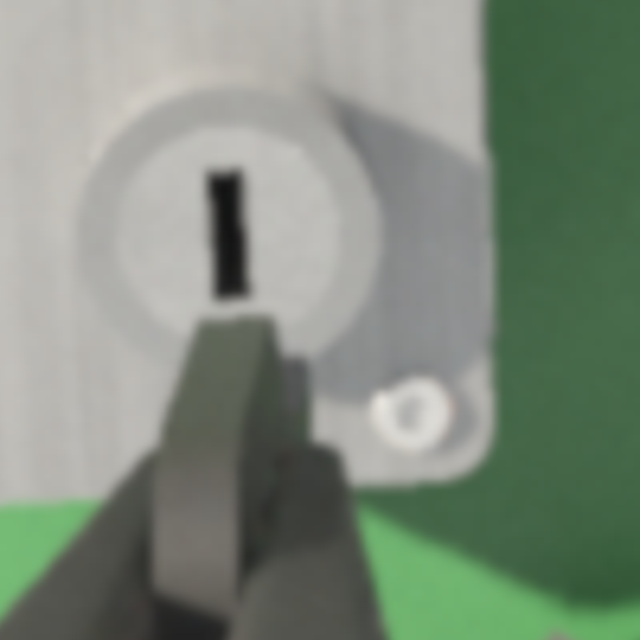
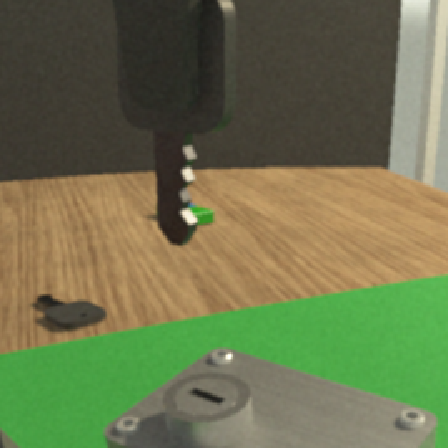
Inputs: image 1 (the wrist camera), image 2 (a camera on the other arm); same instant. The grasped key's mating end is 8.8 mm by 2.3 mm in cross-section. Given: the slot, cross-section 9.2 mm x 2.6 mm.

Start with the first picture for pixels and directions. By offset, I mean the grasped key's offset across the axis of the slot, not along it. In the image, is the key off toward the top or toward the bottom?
Top
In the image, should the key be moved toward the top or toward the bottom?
Bottom
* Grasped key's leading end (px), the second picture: (178, 243)
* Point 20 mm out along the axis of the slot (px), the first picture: (223, 322)
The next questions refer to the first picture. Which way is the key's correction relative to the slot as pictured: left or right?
Left
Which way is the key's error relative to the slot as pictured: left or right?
Right
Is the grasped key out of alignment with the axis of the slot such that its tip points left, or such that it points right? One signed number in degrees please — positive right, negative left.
4
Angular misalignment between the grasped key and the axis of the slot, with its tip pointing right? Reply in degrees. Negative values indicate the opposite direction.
4
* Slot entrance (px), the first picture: (228, 235)
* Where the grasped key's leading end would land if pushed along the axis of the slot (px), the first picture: (289, 219)
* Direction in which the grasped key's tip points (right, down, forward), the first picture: [0.05, -0.26, 0.97]
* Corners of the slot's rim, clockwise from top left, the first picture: (204, 169), (244, 167), (252, 301), (212, 303)
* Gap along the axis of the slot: 39.0 mm
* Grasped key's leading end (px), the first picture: (291, 403)
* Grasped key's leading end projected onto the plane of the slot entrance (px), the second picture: (198, 406)
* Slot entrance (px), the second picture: (206, 396)
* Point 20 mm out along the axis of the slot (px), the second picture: (197, 319)
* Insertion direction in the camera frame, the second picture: [0.02, 0.86, 0.52]
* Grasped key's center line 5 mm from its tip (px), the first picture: (285, 432)
